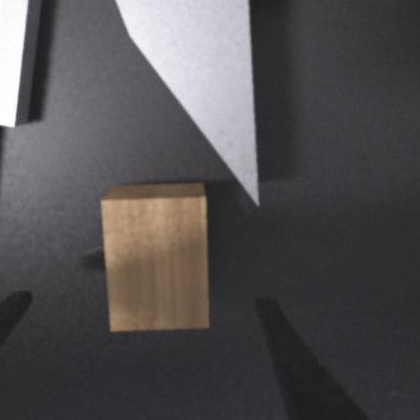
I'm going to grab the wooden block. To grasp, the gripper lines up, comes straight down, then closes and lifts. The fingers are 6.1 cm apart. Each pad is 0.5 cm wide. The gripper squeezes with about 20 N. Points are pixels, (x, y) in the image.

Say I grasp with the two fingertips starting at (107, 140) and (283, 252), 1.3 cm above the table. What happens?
It slips out as the fingers close.
